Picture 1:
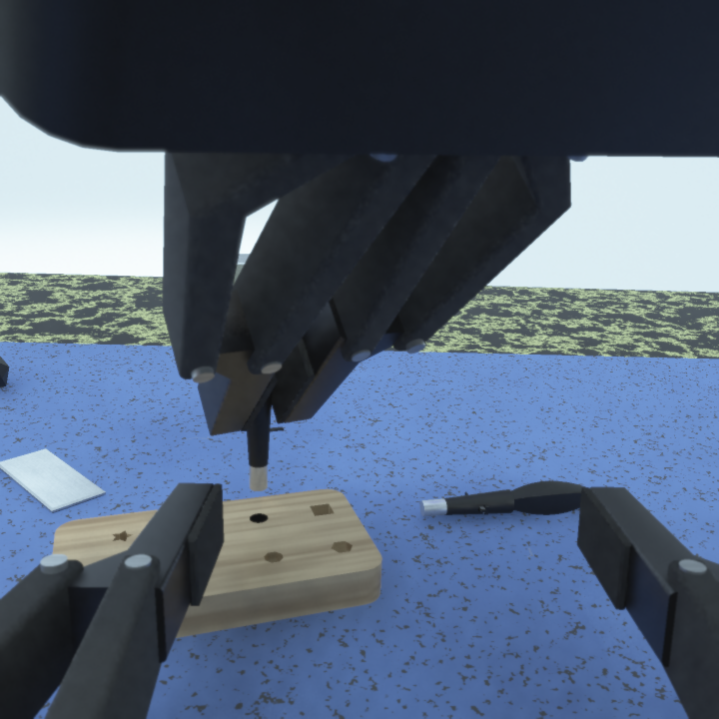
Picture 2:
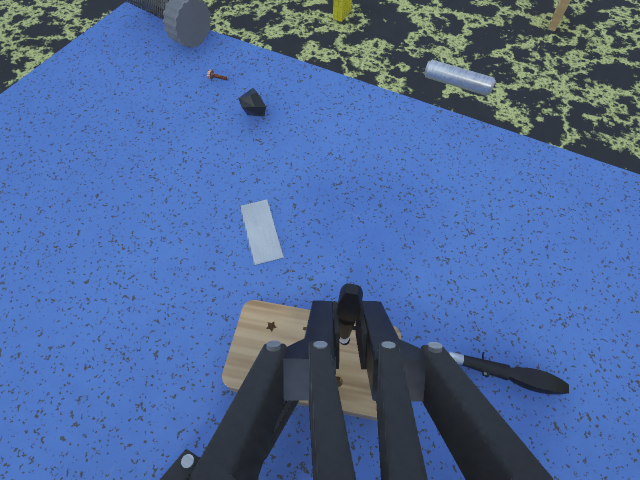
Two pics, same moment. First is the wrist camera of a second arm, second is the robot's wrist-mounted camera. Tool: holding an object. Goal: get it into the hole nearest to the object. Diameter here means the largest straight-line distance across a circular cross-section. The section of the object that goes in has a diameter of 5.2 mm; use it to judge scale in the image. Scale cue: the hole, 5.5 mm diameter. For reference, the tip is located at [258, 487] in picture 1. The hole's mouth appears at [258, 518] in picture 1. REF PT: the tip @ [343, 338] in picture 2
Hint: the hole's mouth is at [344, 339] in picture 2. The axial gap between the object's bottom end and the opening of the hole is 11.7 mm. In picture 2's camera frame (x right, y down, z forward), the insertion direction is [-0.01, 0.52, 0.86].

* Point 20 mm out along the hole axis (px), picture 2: [346, 327]
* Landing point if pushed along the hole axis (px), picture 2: [342, 345]
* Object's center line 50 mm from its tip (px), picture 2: [350, 298]

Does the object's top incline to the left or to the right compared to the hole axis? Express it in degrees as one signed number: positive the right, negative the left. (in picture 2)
0

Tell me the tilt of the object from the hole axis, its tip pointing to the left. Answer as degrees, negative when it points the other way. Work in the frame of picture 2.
0

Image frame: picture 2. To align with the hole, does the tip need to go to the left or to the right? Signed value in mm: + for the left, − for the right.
-1
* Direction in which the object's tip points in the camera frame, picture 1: [-0.04, 0.95, 0.32]

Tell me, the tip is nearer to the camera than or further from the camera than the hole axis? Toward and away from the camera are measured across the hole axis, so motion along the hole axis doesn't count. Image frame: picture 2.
Nearer
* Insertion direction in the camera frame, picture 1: [-0.04, 0.95, 0.32]
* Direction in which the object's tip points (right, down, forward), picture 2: [-0.01, 0.52, 0.86]
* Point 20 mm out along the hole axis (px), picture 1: [258, 456]
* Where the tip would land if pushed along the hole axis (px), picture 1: [258, 523]
